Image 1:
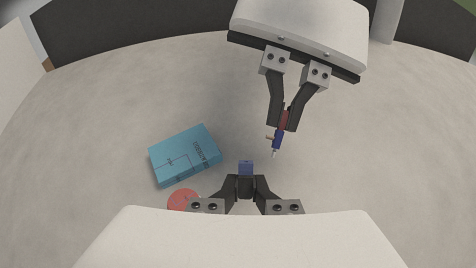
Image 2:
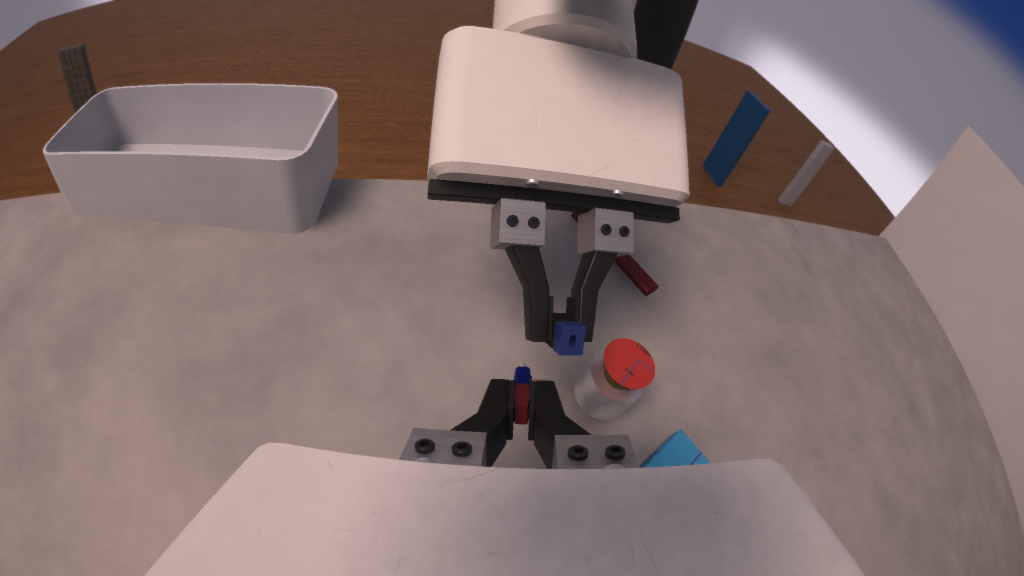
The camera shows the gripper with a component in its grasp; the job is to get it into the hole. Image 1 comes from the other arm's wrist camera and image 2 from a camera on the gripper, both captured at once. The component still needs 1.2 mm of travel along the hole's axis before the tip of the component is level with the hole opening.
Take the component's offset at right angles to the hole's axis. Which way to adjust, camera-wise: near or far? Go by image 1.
Near.

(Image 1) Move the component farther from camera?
No
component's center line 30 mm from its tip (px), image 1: [284, 115]

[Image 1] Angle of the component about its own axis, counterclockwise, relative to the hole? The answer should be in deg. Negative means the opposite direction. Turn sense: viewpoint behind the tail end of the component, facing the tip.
4

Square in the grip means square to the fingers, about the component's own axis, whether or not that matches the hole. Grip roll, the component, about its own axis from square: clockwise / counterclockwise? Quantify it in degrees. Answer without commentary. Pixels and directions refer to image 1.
0 degrees
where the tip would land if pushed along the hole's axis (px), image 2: [522, 366]
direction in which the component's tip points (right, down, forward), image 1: [-0.27, 0.96, -0.01]
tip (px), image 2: [522, 367]
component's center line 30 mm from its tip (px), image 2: [521, 409]

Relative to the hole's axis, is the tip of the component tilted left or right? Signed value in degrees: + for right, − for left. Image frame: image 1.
-14

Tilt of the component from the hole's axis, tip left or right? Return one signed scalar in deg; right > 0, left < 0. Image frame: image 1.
-14
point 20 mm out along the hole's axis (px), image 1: [246, 130]
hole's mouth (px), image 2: [572, 341]
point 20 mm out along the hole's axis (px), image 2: [594, 358]
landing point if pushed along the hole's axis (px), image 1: [272, 159]
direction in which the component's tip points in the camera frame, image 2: [0.04, -0.24, 0.97]
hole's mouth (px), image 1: [245, 161]
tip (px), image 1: [272, 157]

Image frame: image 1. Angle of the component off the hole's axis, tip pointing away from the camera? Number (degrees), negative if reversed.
-6

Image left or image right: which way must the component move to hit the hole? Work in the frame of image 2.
Image right

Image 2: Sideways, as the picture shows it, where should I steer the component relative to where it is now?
Further right

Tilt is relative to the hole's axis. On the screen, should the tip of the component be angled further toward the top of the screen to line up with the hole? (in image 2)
No

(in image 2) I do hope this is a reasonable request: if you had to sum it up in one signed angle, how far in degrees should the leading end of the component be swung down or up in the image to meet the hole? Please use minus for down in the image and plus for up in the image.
-4°
